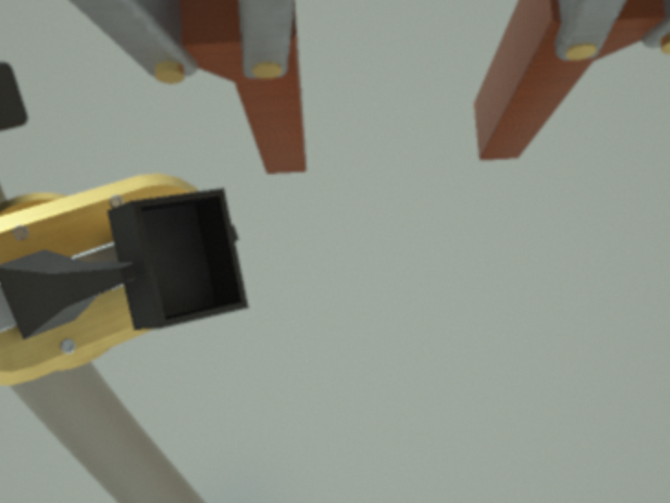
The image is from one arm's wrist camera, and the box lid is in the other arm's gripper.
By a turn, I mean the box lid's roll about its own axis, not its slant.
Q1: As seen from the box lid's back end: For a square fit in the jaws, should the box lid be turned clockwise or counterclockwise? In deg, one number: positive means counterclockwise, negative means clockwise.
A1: -9

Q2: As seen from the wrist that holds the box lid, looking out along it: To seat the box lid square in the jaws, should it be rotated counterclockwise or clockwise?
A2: Clockwise

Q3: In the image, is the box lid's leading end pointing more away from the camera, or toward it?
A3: Toward
